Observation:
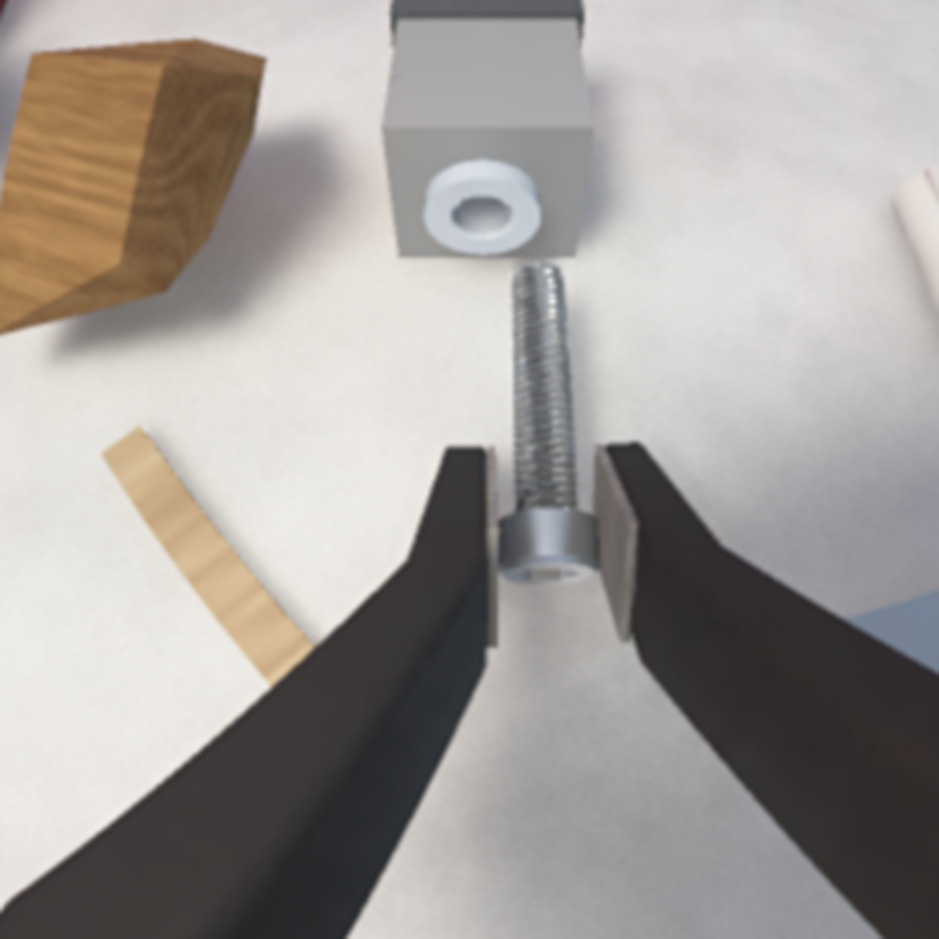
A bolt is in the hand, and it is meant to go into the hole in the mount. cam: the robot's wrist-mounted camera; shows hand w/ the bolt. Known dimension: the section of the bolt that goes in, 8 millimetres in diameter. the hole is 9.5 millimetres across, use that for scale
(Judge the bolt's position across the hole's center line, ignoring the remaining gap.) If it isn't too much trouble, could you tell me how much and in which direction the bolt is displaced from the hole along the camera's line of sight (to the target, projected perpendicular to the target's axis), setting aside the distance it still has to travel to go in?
1.2 mm toward the camera

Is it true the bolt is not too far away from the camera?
Yes

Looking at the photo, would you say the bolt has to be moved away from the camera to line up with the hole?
Yes

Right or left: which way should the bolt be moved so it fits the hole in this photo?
left
